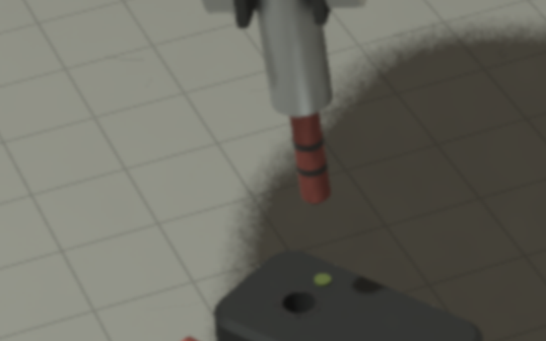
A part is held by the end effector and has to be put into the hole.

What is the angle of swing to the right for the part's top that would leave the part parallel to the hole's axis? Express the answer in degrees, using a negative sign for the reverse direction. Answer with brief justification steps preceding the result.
Lower end at [316, 197]
20 mm back along its center line: [295, 54]
If it were straight, that would be at [308, 55]
The difference has a component of 12.9 px to the left
At about 8.92 px/mm, that's 12.9 / 8.92 = 1.4 mm
Its top leans asin(1.4 / 20) = 4° that way, so its lower end points to the right
Final answer: 4

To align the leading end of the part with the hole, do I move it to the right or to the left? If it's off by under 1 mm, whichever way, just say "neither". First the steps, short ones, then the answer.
Lower end at [316, 197], hole at [299, 302]
Gap along the axis ≈ 15.7 mm
Pushed straight in, it lands at [323, 301]
Its miss has a component of 24.0 px to the right
Scale that way ≈ 8.32 px/mm
Offset = 24.0 / 8.32 = 2.9 mm
Final answer: Left
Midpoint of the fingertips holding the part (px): [290, 3]
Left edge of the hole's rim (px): [282, 303]
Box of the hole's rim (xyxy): [282, 292, 315, 313]
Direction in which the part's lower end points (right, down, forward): [0.15, 0.82, 0.55]
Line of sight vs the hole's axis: 50°
